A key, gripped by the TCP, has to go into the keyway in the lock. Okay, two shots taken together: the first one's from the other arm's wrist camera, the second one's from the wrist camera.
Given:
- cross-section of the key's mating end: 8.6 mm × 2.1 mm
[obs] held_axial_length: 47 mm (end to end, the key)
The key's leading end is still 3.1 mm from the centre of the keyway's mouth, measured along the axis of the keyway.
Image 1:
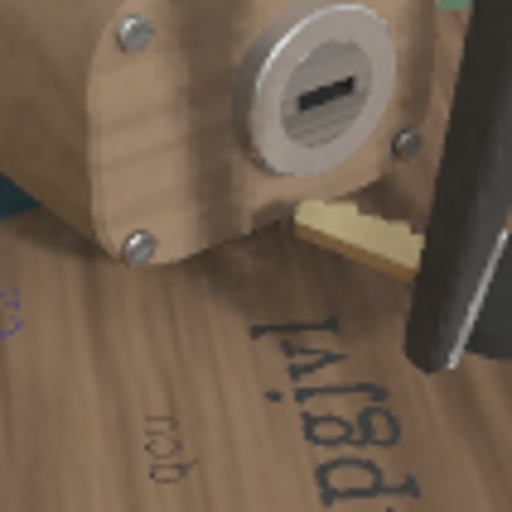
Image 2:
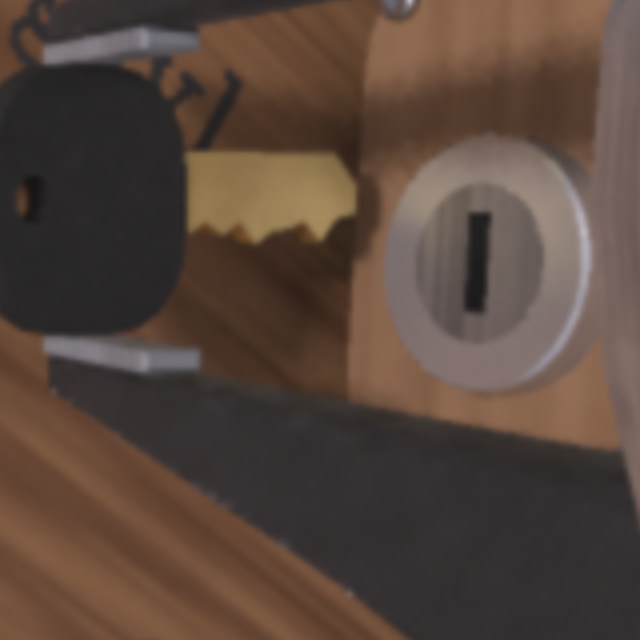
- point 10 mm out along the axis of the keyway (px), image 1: (379, 126)
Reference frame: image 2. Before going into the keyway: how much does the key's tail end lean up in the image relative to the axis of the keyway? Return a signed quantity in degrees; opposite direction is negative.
-4
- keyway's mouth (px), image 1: (326, 93)
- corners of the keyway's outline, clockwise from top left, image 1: (297, 94), (355, 74), (354, 92), (297, 113)
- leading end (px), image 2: (347, 199)
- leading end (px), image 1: (304, 209)
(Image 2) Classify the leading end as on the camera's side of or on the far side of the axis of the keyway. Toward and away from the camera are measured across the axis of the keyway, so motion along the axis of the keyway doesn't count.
far side
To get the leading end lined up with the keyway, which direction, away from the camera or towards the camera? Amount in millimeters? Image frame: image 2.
towards, 14 mm
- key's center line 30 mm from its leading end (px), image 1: (482, 280)
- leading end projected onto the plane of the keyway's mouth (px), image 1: (288, 199)
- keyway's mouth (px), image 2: (477, 262)
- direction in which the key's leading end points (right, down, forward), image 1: [-0.74, -0.31, 0.60]
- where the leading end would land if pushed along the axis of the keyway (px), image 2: (370, 202)
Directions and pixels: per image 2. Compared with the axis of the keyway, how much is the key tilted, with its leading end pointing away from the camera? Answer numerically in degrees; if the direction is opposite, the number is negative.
8
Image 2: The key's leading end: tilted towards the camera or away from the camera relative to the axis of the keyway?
away
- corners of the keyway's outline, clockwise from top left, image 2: (469, 212), (492, 212), (486, 313), (463, 312)
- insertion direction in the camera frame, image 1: [-0.68, -0.46, 0.58]
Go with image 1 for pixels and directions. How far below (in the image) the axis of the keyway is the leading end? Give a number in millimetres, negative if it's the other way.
14
